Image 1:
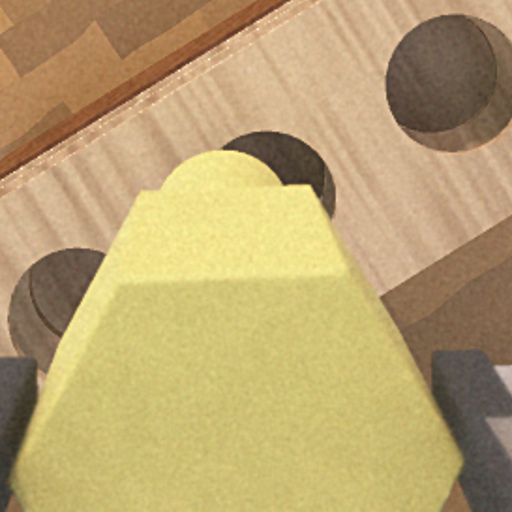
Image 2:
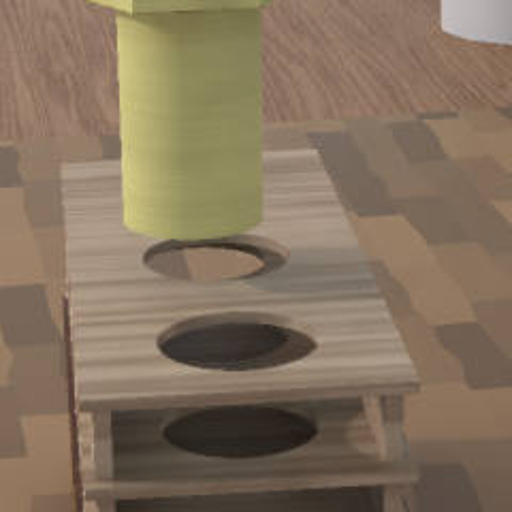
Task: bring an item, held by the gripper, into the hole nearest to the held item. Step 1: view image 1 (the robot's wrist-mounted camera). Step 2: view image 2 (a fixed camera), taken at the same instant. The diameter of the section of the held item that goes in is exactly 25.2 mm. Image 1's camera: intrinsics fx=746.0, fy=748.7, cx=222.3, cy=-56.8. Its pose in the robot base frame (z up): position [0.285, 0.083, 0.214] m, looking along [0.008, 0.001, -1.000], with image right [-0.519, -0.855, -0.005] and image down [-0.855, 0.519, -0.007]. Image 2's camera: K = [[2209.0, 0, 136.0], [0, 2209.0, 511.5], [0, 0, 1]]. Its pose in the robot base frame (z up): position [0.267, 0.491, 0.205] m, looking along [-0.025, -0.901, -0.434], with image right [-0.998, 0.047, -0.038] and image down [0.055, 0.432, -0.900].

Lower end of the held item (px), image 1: (222, 219)
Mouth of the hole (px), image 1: (266, 201)
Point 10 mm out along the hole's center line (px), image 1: (269, 220)
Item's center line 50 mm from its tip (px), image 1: (232, 375)
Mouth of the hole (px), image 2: (216, 256)
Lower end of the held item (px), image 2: (193, 218)
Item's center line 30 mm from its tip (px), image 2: (189, 53)
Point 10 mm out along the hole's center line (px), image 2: (214, 204)
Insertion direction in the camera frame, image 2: [0.04, 0.90, 0.43]
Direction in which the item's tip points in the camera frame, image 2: [0.03, 0.91, 0.41]
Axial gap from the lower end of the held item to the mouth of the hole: 9.8 mm
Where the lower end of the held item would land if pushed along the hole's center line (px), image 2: (195, 270)
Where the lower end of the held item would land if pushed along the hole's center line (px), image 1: (222, 201)
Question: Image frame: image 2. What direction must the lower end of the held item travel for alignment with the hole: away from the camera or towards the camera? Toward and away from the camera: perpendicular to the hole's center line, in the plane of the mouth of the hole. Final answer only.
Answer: Away
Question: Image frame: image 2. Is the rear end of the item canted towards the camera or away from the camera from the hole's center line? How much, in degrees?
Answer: Away, 2°
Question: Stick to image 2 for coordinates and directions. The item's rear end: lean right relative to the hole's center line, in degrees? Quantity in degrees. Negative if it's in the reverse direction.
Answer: 0
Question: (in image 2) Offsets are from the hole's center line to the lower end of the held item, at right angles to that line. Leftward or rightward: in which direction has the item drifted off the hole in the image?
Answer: Leftward
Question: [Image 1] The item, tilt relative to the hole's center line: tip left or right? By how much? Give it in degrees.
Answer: Left, 2°
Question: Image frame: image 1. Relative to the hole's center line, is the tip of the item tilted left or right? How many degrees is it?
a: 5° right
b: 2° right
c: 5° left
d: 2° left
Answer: d
